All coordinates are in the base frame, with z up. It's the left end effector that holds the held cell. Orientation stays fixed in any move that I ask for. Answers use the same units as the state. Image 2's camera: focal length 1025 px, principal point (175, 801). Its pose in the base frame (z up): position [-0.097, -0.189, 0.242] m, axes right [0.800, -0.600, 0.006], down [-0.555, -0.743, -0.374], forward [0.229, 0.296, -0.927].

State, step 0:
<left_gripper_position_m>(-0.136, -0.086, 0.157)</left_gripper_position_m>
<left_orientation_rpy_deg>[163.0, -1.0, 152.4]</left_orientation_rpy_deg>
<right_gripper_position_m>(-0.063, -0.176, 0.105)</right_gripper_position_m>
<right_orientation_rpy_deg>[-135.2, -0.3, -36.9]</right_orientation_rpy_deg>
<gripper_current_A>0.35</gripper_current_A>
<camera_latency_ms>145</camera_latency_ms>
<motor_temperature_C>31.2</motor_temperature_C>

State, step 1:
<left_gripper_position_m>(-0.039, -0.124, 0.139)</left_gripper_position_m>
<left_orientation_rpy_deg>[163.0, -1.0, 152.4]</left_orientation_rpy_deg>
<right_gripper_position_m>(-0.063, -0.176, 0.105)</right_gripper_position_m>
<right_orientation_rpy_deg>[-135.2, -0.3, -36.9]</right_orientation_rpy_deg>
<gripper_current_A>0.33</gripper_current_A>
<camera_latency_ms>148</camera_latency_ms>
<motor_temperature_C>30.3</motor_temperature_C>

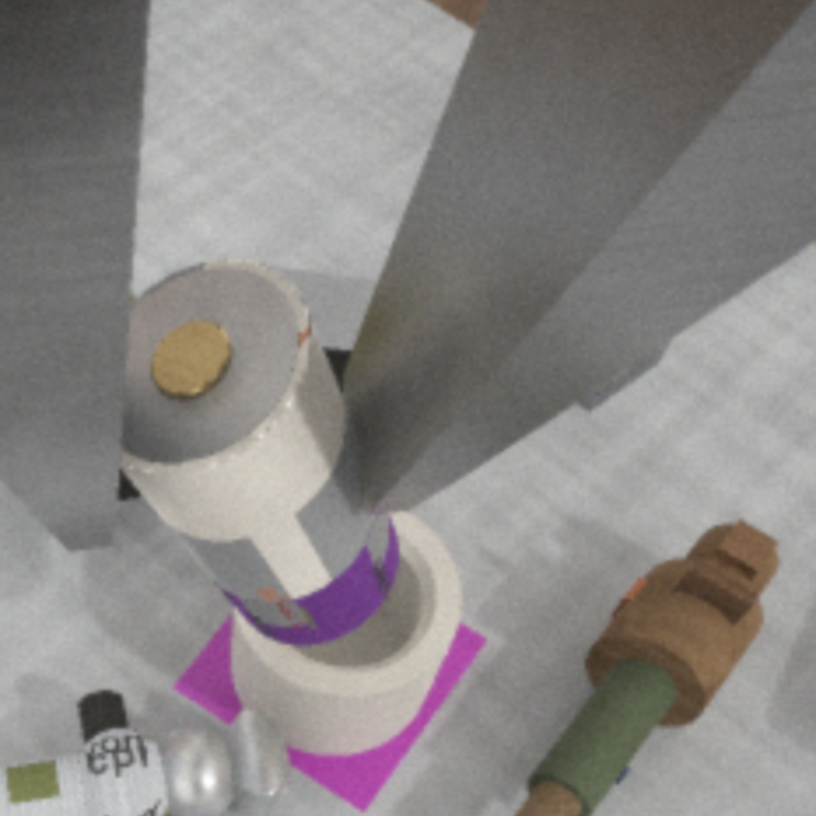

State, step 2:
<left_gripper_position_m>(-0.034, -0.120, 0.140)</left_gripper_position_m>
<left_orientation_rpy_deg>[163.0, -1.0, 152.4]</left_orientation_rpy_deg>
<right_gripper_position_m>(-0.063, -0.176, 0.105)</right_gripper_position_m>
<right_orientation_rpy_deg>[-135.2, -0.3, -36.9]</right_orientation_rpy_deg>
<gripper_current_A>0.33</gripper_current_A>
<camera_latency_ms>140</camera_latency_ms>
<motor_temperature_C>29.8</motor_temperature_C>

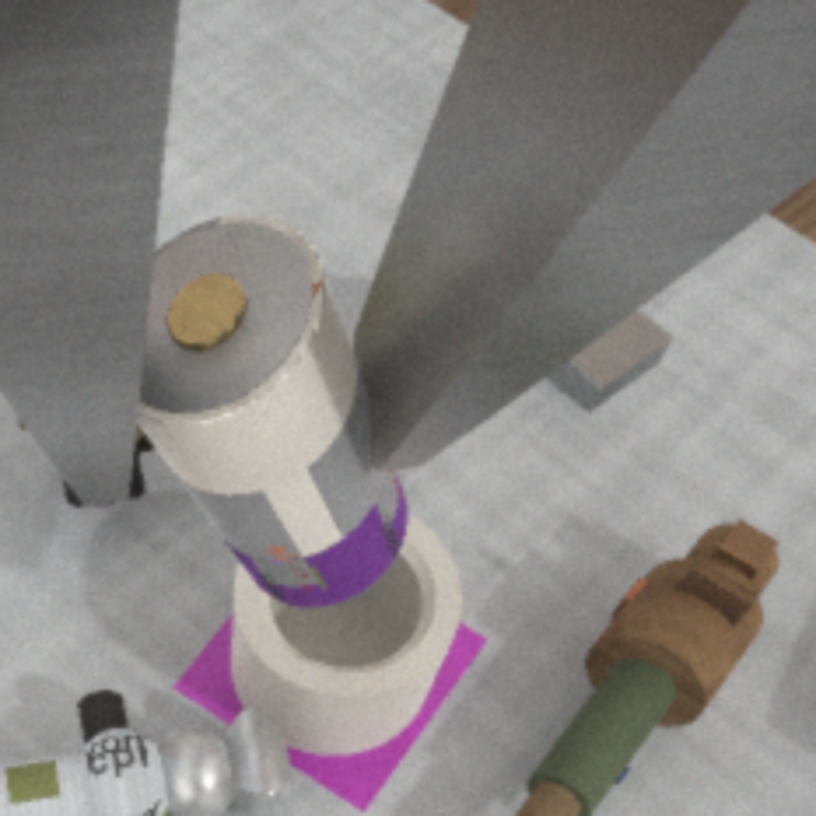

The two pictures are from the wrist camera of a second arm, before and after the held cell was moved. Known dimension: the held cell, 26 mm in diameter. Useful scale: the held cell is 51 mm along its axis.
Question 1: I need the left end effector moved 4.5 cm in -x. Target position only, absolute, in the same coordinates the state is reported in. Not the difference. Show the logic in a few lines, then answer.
Now at (-0.034, -0.120, 0.140)
Move by (-0.045, 0.000, 0.000)
x: -0.034 - 0.045 = -0.079
y: -0.120 + 0.000 = -0.120
z: 0.140 + 0.000 = 0.140
Final answer: (-0.079, -0.120, 0.140)
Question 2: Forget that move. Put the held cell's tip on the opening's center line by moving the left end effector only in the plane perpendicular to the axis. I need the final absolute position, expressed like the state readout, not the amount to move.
(-0.028, -0.122, 0.140)
